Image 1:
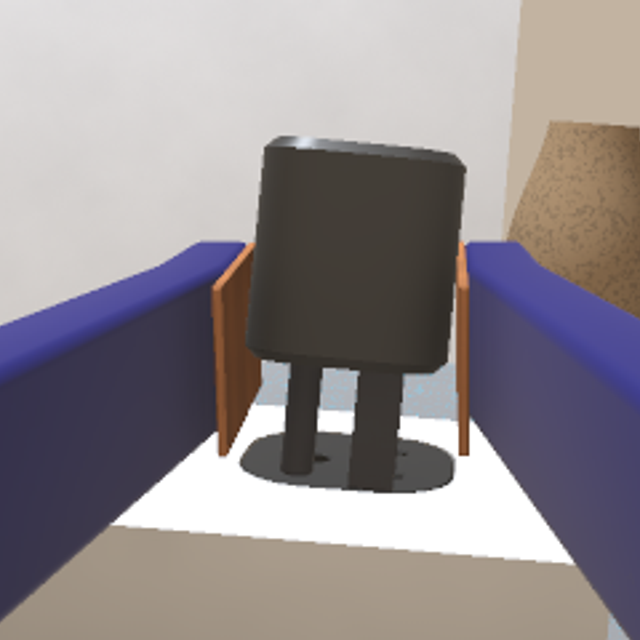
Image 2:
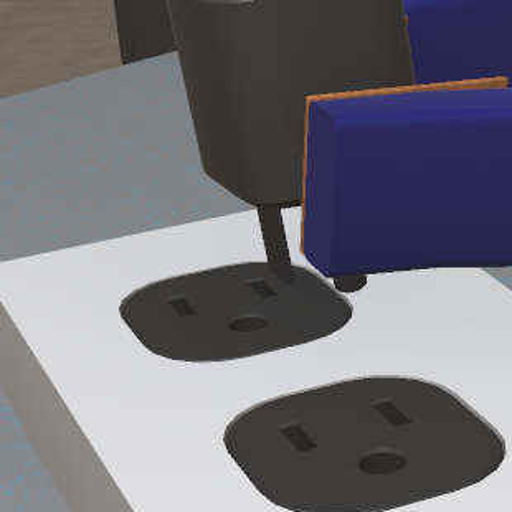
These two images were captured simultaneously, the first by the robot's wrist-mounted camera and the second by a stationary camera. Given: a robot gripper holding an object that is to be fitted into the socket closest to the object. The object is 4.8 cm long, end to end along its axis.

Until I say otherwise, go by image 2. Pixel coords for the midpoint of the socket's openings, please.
(234, 308)
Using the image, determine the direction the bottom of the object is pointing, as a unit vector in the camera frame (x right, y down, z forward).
[0.16, 0.87, 0.47]
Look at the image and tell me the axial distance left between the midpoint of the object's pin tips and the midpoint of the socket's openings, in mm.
1.9
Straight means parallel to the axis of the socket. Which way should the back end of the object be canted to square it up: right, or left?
It should be canted right.
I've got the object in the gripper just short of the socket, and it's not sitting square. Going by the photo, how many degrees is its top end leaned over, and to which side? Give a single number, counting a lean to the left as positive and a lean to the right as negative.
6°
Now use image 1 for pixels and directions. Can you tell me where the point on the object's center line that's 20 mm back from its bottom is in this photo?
(350, 339)
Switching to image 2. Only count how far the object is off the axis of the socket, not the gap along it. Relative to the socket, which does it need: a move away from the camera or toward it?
toward
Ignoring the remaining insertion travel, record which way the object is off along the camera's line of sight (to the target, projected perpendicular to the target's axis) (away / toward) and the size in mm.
Away, 4.7 mm
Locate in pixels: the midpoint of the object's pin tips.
(334, 274)
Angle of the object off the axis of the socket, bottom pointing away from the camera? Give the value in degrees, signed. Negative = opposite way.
+1
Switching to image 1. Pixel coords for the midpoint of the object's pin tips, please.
(336, 477)
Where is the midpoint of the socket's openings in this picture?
(350, 459)
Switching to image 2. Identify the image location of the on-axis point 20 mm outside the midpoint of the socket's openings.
(220, 177)
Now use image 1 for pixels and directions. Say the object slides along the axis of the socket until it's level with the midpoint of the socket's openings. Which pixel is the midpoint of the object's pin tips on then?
(335, 490)
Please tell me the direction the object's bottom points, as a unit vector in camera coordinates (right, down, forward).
[-0.10, 1.00, -0.01]
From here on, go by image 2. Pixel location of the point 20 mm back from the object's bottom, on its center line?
(311, 147)
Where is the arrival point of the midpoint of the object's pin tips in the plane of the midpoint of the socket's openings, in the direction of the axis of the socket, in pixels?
(335, 286)
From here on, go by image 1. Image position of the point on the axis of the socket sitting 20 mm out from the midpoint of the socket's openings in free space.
(359, 334)
